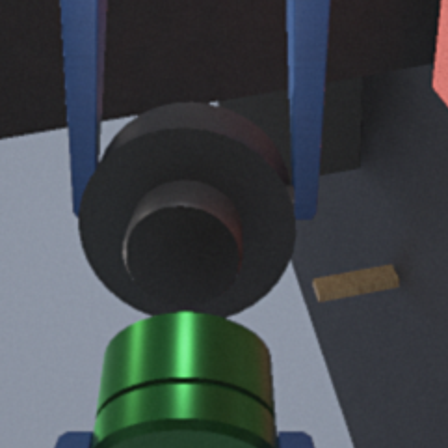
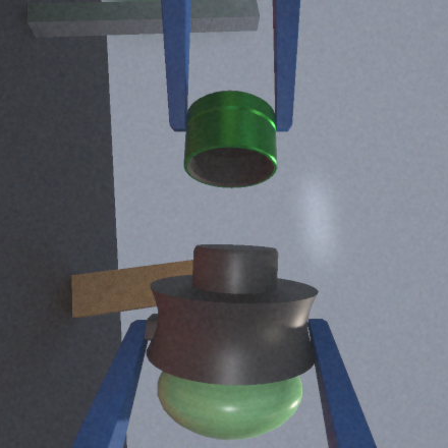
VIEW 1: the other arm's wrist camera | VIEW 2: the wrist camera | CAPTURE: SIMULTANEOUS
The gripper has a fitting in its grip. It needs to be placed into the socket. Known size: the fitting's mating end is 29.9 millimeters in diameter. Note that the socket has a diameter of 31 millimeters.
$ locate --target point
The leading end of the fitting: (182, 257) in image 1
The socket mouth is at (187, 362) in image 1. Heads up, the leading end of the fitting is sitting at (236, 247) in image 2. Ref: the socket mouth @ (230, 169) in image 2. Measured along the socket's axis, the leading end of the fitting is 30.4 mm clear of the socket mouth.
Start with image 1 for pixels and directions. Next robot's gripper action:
Swing the fitting's back end 4° to the left and 19° toward the viewer, pivoting on its tip. Shift the fitting 2 mm to the right and 1 mm toward the viewer. Then slide it straight in.

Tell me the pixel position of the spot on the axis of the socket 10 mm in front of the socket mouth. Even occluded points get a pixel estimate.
(189, 323)

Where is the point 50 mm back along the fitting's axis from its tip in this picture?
(195, 178)

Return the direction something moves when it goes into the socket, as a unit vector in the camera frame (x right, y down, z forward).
[0.00, 0.69, -0.73]

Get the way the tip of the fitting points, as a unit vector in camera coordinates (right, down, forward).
[-0.05, 0.42, -0.91]

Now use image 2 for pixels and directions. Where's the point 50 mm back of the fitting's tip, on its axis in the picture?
(229, 391)

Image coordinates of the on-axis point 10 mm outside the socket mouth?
(230, 193)

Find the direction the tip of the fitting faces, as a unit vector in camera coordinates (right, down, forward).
[0.04, -1.00, 0.06]

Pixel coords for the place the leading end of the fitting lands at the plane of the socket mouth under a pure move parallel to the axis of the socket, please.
(236, 170)

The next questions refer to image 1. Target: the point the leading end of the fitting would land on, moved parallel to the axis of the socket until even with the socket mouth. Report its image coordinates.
(177, 364)

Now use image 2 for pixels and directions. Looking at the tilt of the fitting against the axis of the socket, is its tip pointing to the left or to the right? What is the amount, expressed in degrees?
Right, 2°
